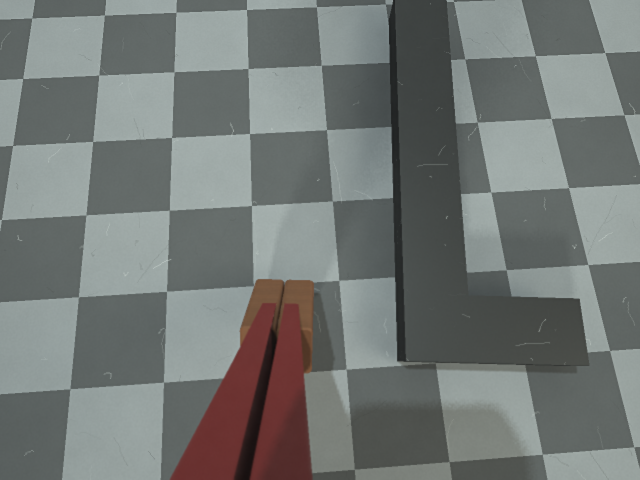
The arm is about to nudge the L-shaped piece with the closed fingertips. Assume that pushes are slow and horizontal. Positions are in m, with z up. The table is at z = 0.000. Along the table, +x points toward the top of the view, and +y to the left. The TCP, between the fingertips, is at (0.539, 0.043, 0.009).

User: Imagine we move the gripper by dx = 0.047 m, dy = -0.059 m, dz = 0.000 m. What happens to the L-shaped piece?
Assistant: It slides along with almost no turn.
